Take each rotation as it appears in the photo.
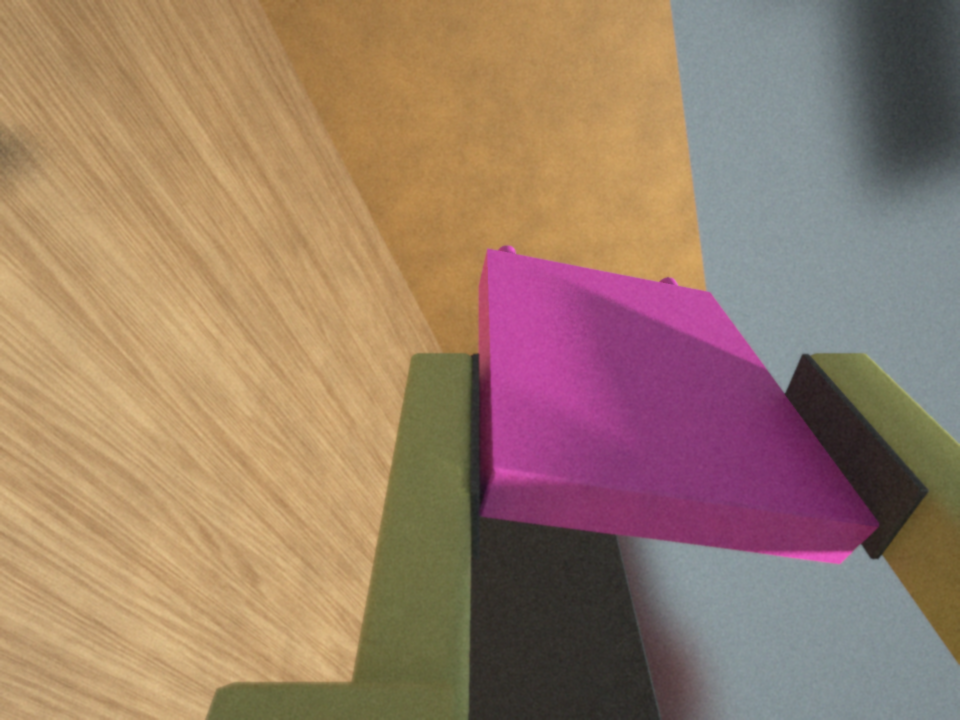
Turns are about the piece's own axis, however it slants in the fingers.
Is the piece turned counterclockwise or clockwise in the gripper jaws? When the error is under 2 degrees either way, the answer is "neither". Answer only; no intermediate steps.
Clockwise
